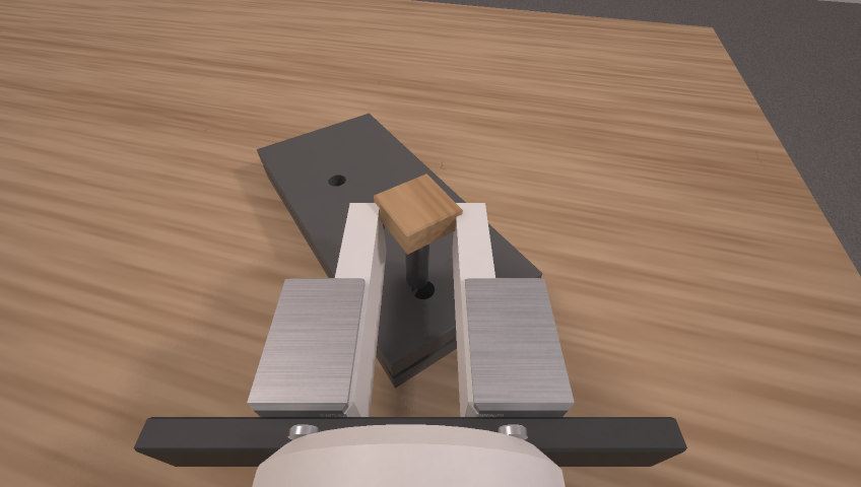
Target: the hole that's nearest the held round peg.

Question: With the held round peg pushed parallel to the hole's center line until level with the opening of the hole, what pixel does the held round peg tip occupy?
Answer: [417, 280]
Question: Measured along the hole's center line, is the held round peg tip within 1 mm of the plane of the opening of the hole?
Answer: Yes
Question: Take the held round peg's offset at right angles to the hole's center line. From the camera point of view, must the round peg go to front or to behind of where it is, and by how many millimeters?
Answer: To front, 3.9 mm
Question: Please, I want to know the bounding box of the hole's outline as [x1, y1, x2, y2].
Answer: [411, 280, 434, 299]
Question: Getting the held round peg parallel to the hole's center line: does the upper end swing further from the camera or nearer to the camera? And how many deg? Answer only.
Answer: 2° further
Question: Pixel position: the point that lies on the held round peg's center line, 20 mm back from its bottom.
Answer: [417, 244]
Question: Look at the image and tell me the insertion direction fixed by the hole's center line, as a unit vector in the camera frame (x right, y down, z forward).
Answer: [0.00, 0.66, 0.75]
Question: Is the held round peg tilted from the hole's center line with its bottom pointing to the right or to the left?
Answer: Left
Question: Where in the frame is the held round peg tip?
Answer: [417, 280]
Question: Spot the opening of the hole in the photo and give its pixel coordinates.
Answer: [423, 289]
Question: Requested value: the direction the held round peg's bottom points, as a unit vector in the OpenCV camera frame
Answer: [-0.03, 0.63, 0.77]
